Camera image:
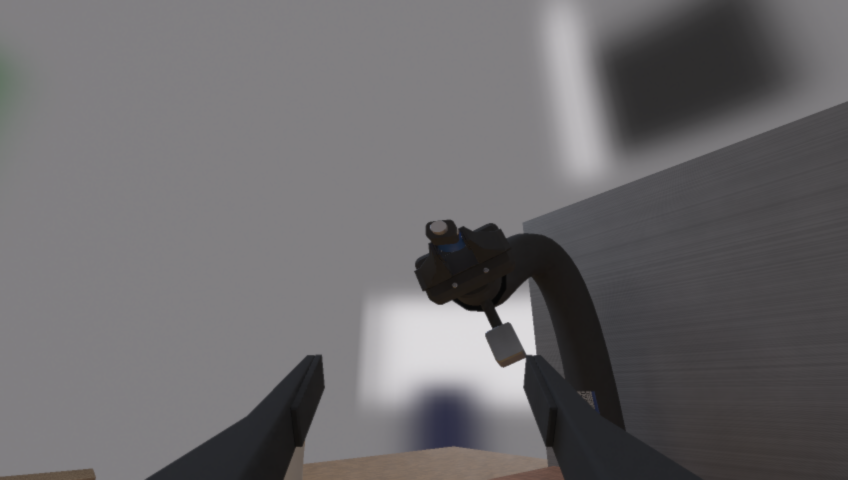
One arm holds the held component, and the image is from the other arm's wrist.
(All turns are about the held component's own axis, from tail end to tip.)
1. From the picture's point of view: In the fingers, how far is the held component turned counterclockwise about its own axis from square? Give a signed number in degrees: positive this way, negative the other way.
-22
